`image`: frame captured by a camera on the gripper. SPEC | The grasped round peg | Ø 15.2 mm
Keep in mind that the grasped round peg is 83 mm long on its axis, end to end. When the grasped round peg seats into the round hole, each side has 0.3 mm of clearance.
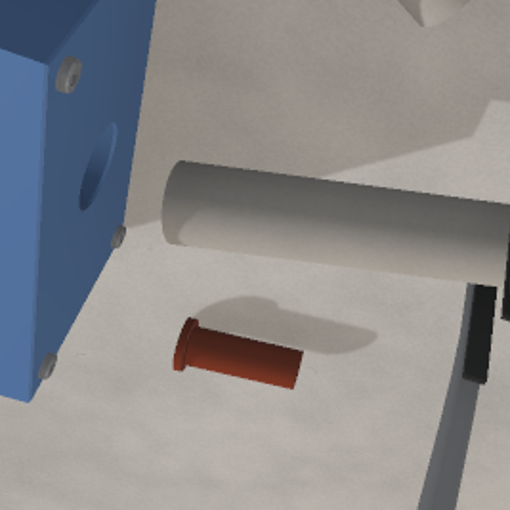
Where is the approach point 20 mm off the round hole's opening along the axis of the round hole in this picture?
(209, 202)

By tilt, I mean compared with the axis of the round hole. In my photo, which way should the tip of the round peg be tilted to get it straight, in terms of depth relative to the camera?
Toward the camera

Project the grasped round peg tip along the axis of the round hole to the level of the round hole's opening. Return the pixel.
(91, 174)

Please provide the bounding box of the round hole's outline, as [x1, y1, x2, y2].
[80, 125, 116, 207]

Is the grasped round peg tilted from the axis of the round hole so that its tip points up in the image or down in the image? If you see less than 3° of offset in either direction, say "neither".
down

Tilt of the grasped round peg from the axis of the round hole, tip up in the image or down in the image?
down

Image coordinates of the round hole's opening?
(98, 166)

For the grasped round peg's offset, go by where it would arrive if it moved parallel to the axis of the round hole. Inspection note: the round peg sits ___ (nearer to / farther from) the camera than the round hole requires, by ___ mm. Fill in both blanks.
Nearer to, 3.0 mm

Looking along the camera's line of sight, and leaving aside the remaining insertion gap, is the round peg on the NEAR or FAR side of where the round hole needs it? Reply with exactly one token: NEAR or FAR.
NEAR

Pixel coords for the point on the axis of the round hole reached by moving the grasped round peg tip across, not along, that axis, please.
(182, 194)

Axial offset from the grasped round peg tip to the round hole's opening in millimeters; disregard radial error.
15.1 mm

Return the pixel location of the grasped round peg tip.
(177, 202)
